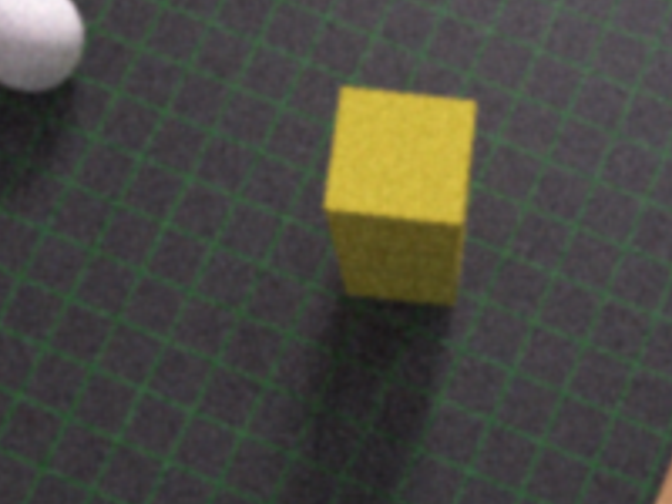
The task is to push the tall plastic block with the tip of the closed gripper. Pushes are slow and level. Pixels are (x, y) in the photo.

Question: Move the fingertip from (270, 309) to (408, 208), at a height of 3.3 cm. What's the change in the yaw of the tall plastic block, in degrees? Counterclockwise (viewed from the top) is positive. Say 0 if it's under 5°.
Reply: 0
